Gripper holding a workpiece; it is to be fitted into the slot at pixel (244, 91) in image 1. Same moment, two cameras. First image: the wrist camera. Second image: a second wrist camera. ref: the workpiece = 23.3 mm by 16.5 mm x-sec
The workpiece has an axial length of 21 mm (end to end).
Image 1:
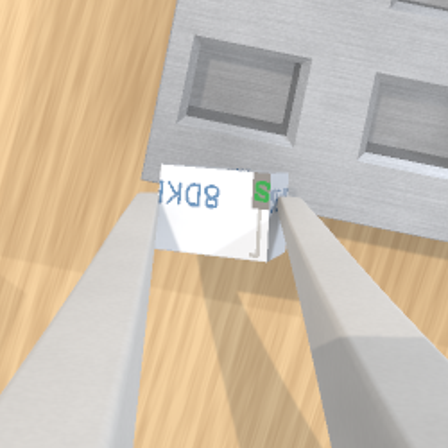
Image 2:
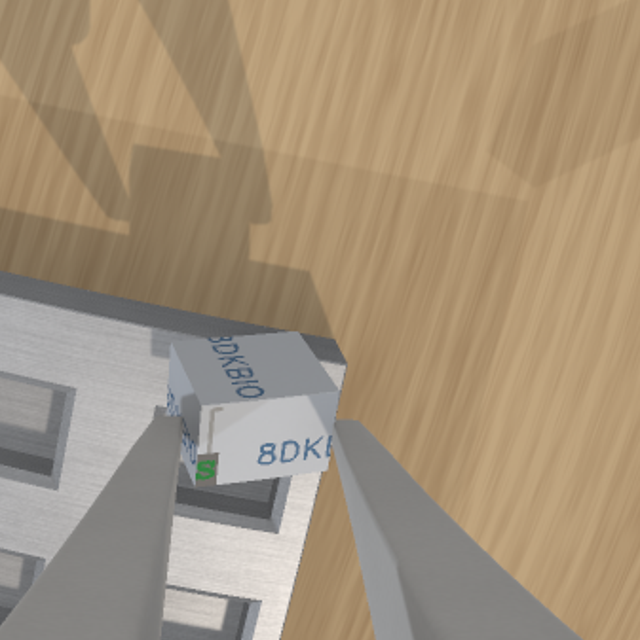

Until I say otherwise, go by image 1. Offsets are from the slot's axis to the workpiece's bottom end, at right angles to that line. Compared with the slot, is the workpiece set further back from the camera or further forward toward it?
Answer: Further back
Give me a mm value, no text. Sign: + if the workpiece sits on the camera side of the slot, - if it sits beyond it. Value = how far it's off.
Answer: -22
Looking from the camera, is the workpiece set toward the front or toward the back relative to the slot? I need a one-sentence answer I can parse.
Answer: It is set toward the back.
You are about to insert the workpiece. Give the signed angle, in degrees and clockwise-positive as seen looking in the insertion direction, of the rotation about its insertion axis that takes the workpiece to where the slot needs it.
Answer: +10°
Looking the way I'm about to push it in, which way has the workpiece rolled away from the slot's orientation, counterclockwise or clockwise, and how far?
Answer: Counterclockwise, 10°.
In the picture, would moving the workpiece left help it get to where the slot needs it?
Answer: No
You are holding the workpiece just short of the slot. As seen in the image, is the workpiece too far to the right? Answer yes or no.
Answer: No
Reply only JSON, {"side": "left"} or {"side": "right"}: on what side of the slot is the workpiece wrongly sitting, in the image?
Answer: {"side": "left"}
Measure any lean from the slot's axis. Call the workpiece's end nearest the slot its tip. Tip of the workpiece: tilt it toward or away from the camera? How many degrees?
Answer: Toward, 21°
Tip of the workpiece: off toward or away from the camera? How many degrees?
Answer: Away, 21°
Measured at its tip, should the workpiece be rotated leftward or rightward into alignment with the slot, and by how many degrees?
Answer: Leftward, 13°
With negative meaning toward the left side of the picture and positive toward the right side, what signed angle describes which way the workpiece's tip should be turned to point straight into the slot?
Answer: -13°
